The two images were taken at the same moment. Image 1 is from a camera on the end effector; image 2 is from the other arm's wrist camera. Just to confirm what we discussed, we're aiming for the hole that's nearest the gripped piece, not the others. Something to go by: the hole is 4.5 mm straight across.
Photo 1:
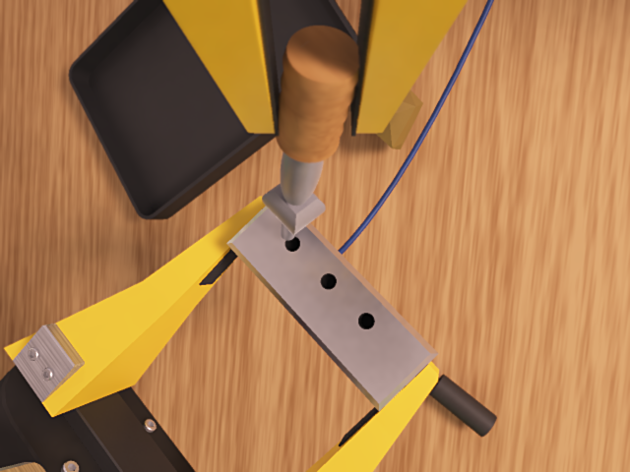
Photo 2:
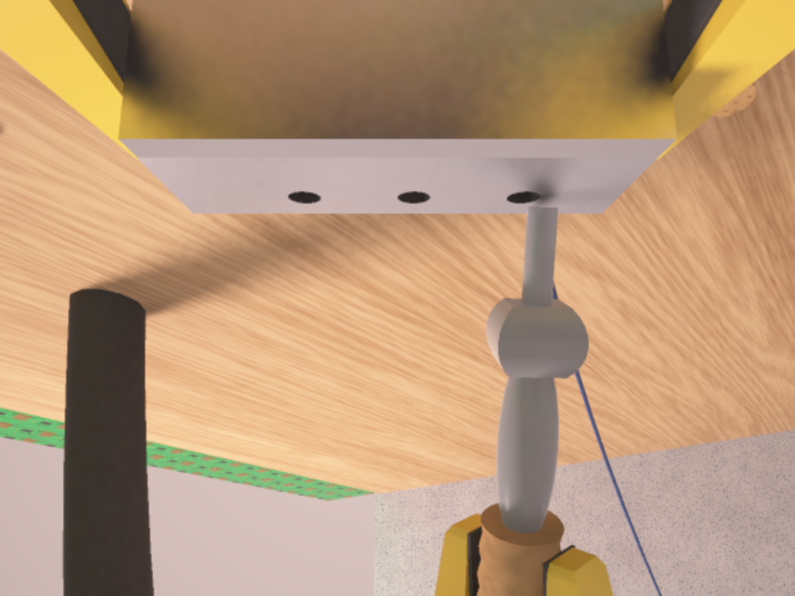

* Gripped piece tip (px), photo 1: [287, 233]
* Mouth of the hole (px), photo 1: [292, 243]
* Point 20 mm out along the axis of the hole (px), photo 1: [276, 231]
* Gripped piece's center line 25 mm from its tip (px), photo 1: [296, 191]
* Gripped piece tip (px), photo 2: [542, 207]
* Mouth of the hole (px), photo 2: [523, 197]
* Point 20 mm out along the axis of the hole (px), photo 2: [529, 343]
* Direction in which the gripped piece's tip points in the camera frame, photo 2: [0.03, -0.98, -0.17]
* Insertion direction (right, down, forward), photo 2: [0.00, -0.98, 0.20]
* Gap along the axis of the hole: 1.0 mm
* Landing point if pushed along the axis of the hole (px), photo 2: [542, 200]
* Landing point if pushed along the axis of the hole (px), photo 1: [288, 234]
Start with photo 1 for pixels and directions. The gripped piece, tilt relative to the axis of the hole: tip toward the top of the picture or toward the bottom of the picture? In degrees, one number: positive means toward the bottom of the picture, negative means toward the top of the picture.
13
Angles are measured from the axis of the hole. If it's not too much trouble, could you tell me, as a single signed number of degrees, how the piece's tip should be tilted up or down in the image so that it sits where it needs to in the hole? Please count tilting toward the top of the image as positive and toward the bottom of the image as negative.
+13°
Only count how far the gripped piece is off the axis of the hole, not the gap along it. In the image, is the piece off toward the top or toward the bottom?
Top
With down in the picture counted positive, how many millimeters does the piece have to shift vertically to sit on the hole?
2.8 mm
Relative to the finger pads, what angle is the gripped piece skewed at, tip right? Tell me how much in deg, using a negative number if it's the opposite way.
-8
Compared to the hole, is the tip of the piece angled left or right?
Left.
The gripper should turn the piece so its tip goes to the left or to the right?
So the tip goes to the right.
